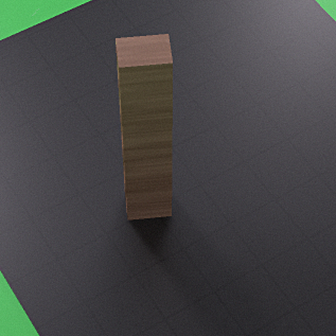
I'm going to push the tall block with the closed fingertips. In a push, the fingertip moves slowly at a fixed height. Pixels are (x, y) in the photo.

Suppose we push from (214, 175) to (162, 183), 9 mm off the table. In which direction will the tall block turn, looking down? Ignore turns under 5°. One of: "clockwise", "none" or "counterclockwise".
counterclockwise
